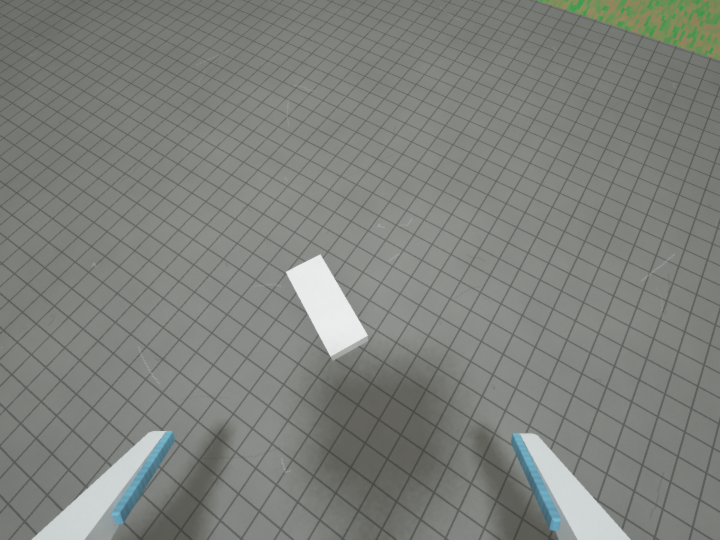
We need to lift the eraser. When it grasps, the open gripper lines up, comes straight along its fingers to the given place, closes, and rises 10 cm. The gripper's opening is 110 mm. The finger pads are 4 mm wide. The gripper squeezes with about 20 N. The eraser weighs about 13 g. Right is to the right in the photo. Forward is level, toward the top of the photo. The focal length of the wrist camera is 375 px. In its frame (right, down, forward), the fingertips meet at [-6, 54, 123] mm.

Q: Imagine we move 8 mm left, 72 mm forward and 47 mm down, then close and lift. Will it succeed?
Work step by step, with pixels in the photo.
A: Open fingertips: [230, 285] and [441, 284]
Their height above the table: 35 mm
Way in: clear.
Between the pads: nothing. They close 30 mm short of it.
Answer: No
